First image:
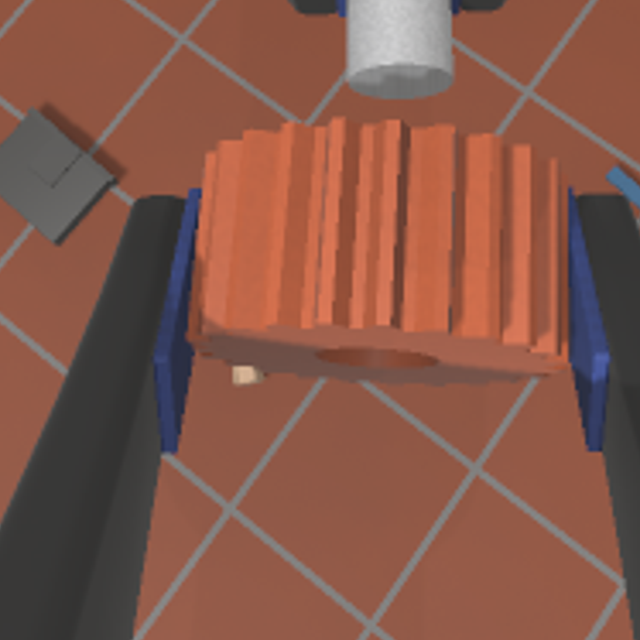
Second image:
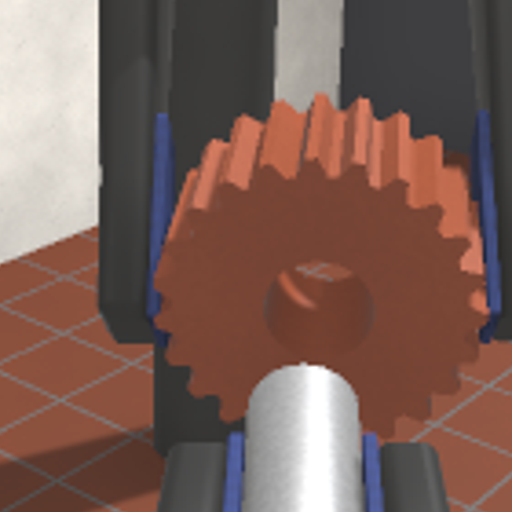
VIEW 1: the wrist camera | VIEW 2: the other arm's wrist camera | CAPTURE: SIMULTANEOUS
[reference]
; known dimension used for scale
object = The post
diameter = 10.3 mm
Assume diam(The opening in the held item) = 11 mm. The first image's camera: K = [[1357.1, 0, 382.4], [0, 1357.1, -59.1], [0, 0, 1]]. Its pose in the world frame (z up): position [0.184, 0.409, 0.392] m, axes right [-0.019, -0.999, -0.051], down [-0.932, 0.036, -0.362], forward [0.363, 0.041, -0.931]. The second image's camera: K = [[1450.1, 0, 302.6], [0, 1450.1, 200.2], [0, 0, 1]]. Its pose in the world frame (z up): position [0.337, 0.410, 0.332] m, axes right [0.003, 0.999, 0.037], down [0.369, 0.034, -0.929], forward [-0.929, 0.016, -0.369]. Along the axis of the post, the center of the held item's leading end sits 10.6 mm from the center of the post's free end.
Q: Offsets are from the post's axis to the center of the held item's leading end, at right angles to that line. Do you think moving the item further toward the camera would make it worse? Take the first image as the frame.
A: Yes

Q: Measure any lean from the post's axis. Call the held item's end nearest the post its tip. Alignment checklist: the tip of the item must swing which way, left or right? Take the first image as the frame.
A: left

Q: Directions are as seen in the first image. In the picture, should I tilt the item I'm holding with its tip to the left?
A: Yes
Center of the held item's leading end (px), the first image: (386, 175)
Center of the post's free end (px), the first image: (400, 82)
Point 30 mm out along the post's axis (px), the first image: (407, 404)
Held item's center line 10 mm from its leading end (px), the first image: (380, 285)
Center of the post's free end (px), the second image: (303, 411)
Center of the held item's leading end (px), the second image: (319, 311)
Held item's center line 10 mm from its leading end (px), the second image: (324, 263)
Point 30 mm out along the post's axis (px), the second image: (303, 259)
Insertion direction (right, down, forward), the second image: [0.00, 0.44, -0.90]
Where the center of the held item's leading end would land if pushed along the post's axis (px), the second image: (320, 369)
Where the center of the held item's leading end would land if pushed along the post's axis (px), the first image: (384, 66)

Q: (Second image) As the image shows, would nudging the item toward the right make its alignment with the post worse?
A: Yes

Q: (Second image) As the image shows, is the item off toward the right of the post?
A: Yes
